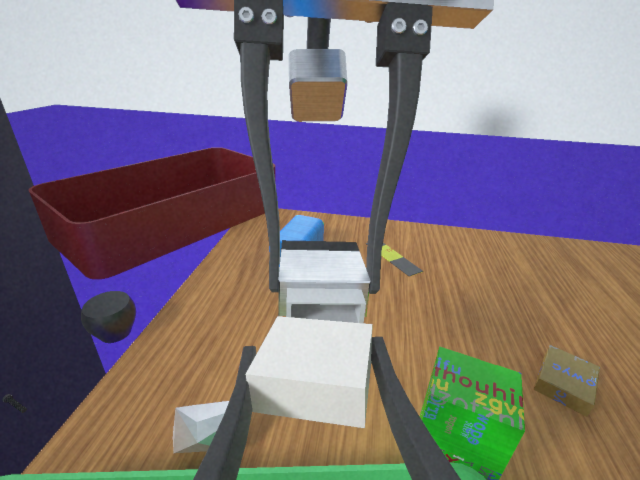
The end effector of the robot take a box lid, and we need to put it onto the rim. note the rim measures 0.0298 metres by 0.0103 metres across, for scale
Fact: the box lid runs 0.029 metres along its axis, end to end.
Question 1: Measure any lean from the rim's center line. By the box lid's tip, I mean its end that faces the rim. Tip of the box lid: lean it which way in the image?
Left
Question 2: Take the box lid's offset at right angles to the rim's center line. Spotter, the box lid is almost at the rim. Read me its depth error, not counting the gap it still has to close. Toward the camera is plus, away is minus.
-3 mm
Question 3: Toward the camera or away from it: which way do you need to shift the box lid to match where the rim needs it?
Toward
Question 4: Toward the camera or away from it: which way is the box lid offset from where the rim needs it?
Away
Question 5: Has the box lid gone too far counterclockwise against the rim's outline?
Yes
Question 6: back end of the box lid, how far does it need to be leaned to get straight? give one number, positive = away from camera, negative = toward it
+3°
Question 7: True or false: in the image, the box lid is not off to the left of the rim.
False
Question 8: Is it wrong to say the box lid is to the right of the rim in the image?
Yes
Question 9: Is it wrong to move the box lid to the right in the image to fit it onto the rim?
No
